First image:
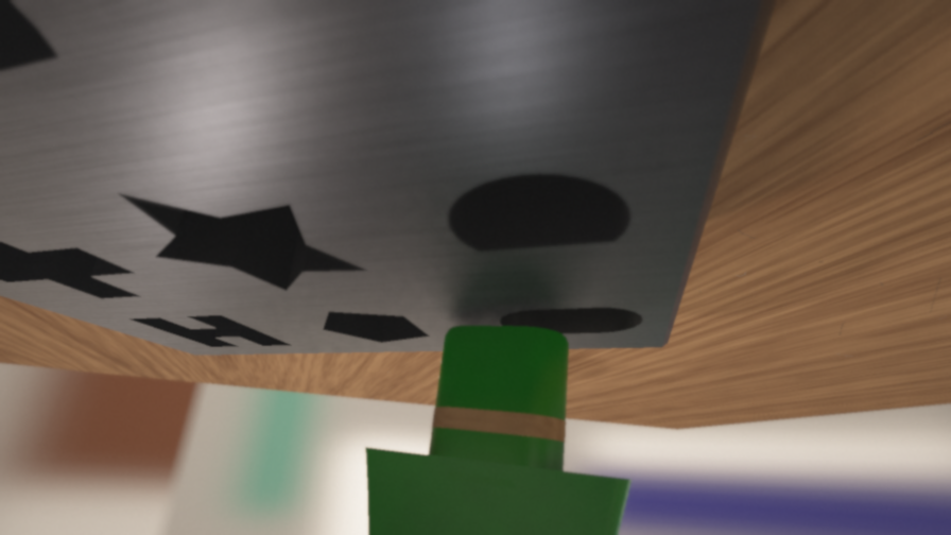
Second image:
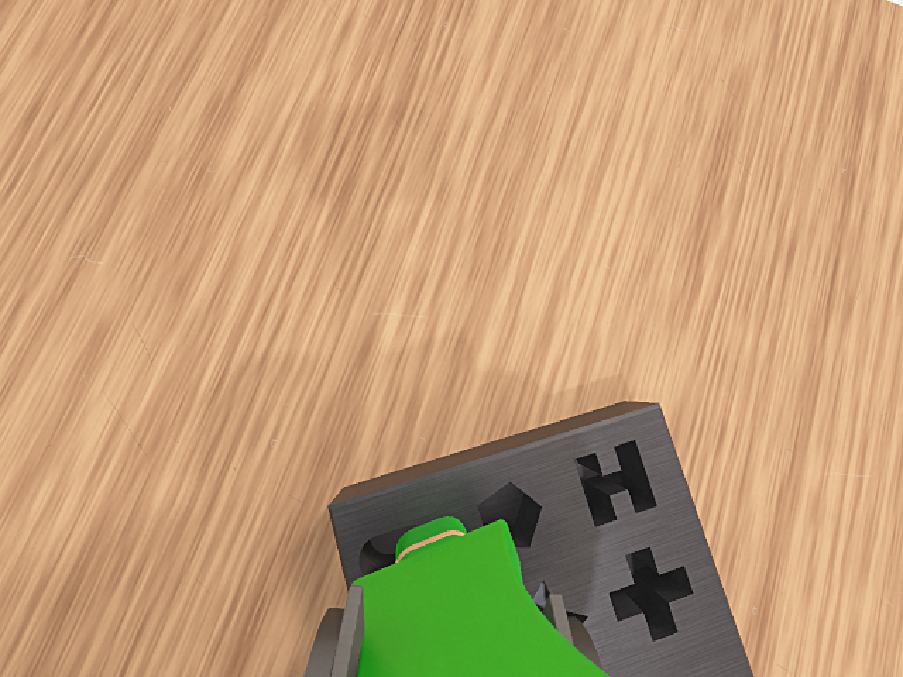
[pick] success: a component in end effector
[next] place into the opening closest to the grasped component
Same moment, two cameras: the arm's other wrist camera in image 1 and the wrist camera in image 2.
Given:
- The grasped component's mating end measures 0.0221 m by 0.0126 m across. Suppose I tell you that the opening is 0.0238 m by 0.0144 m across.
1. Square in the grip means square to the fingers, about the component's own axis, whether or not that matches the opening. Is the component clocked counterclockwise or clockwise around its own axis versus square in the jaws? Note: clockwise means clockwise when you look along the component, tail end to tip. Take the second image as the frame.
Counterclockwise
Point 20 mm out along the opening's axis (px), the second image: [391, 589]
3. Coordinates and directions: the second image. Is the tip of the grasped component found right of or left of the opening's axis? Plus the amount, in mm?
Right, 10 mm
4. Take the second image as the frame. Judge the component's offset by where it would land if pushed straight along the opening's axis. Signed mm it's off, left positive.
-10 mm
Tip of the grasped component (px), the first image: [506, 335]
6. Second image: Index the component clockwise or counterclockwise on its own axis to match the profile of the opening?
Clockwise
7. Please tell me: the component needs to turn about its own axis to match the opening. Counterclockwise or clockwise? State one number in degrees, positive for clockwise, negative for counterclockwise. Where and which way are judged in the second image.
+3
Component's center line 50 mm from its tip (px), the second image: [452, 652]
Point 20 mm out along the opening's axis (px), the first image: [572, 447]
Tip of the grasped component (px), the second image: [431, 543]
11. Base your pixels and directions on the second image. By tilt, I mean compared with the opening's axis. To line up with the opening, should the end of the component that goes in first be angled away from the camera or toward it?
toward
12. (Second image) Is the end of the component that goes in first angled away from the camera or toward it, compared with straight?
away
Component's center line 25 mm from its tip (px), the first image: [491, 490]
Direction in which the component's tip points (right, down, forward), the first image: [0.11, -0.92, 0.37]
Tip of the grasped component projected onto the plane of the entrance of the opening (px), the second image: [431, 540]
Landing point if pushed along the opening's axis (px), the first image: [506, 325]
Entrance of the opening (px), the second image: [397, 554]
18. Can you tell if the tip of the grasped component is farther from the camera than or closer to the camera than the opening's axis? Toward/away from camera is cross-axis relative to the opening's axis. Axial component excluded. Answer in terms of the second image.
Closer
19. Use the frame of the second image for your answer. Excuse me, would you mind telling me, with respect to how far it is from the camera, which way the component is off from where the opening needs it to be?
Too near the camera
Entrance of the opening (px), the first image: [569, 322]
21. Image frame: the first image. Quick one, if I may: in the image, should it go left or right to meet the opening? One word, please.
right
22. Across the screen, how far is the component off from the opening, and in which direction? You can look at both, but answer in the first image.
11 mm to the left
